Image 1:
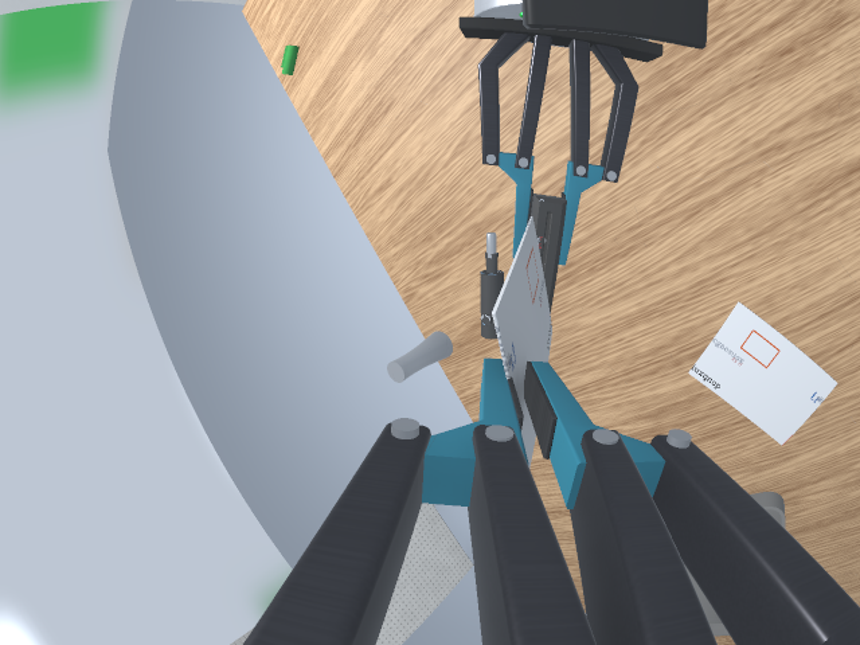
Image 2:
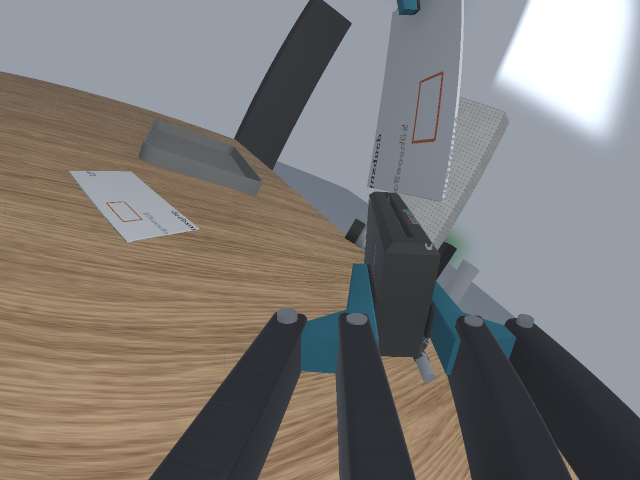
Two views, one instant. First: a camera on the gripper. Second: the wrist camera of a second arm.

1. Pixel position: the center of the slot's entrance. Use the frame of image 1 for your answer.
(541, 272)

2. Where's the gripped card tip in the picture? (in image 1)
(543, 276)

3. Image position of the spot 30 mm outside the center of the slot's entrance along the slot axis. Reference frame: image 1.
(547, 291)

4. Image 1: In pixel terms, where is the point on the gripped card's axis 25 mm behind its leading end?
(538, 301)

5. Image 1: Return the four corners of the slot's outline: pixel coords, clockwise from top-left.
(547, 214), (551, 215), (534, 327), (531, 326)

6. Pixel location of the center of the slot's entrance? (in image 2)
(395, 209)

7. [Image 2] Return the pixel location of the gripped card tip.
(396, 192)

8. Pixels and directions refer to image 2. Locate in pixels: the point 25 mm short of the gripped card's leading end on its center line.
(408, 122)

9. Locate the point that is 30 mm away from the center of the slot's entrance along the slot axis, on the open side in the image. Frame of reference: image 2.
(401, 122)

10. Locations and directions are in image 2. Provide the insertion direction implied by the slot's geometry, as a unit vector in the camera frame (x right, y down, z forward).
[-0.02, 0.93, 0.36]

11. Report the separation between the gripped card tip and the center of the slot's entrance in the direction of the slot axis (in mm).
6

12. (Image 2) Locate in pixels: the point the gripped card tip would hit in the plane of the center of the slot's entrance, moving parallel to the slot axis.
(395, 209)

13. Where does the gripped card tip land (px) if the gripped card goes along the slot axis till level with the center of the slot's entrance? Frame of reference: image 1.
(542, 272)

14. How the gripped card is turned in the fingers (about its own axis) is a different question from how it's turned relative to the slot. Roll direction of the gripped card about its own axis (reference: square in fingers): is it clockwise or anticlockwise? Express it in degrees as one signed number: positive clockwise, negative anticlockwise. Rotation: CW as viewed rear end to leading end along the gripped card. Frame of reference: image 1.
-18.0

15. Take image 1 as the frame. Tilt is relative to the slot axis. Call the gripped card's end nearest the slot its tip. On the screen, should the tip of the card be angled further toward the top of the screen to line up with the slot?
No

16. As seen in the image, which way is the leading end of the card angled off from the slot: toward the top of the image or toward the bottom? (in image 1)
top

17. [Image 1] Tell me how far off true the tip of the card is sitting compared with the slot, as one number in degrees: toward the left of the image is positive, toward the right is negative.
-7.7°

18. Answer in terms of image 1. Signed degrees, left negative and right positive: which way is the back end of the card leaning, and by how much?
-7.7°

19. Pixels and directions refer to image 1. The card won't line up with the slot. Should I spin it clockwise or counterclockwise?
Spin it 17.7° clockwise.

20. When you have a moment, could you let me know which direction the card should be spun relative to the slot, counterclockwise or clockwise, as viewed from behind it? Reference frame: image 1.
Clockwise

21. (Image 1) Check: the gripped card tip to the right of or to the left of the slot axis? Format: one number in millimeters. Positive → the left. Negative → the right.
0
